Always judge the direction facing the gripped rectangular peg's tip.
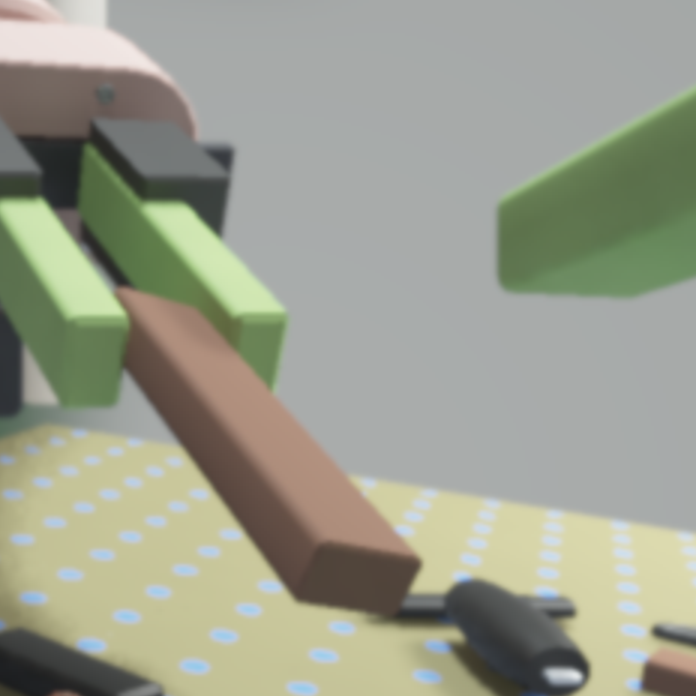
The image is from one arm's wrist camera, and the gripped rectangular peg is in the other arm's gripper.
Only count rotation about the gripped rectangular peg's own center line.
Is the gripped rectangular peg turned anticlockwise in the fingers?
No
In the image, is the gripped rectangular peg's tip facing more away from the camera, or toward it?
Toward
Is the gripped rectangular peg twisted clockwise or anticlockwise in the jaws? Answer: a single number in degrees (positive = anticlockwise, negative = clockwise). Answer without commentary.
-16
